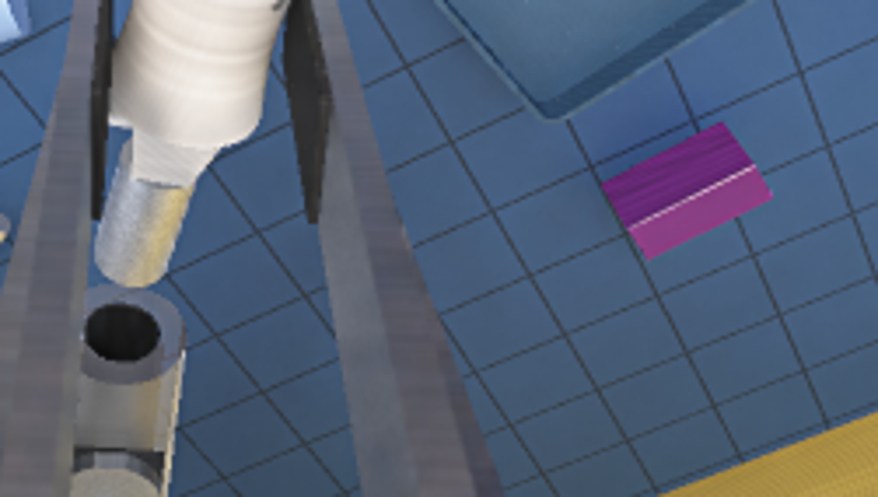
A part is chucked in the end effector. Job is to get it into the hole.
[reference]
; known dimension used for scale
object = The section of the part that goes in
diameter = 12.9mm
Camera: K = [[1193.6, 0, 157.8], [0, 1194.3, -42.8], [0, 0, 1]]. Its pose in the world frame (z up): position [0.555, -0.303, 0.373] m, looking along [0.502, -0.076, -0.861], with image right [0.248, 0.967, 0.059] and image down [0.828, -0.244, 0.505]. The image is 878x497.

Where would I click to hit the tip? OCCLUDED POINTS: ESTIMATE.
(130, 258)
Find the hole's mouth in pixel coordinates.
(121, 332)
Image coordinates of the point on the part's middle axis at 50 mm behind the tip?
(201, 27)
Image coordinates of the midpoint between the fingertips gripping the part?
(199, 3)
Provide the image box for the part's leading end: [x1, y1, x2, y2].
[94, 231, 164, 287]
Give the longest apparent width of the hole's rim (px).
73 px
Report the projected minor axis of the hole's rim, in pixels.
55 px
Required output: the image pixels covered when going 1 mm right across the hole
5.4
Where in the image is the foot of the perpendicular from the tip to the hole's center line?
(131, 227)
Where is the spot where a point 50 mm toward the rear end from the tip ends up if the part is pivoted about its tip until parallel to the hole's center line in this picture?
(152, 9)
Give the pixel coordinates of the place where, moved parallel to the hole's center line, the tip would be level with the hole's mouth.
(120, 364)
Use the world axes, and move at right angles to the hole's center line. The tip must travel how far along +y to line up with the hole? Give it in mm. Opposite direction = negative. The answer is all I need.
+0.4
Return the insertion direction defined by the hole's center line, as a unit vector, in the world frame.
[0.95, -0.32, 0.01]
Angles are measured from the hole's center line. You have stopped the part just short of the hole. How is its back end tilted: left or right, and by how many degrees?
Right, 9°
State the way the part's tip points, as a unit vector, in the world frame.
[0.89, -0.46, -0.06]
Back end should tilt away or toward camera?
away
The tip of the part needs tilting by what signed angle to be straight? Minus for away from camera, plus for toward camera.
+3°
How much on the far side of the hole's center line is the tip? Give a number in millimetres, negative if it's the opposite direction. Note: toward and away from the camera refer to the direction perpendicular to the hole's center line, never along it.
-7.6
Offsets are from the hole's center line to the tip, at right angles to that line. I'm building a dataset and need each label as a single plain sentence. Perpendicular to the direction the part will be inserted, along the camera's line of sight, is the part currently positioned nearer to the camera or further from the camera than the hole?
It is positioned nearer to the camera.
